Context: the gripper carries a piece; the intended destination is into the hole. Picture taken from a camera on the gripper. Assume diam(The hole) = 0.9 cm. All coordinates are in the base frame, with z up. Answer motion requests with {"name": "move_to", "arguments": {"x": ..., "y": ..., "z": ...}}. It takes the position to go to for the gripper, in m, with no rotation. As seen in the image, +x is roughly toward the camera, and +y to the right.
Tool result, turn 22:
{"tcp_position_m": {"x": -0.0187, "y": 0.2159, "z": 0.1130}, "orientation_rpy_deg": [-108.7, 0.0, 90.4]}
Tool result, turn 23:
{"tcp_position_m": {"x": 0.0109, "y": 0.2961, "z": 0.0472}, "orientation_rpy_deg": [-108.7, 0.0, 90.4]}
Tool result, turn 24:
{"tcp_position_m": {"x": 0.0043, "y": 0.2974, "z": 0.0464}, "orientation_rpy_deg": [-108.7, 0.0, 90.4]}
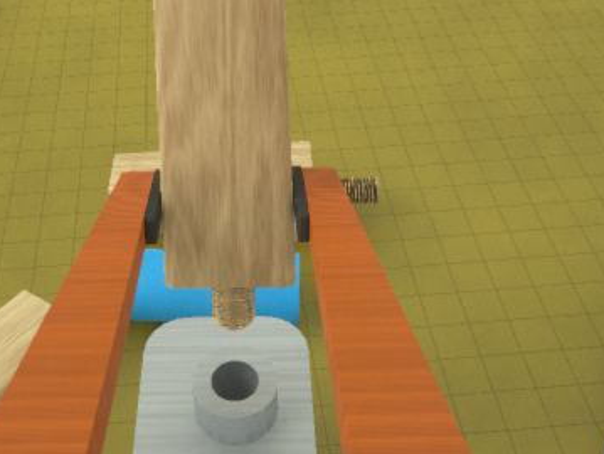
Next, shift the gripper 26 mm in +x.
{"name": "move_to", "arguments": {"x": 0.0303, "y": 0.2974, "z": 0.0464}}
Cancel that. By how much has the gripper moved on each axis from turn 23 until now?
{"x": -0.0066, "y": 0.0013, "z": -0.0008}
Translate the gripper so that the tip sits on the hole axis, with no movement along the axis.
{"name": "move_to", "arguments": {"x": 0.0099, "y": 0.2973, "z": 0.0464}}
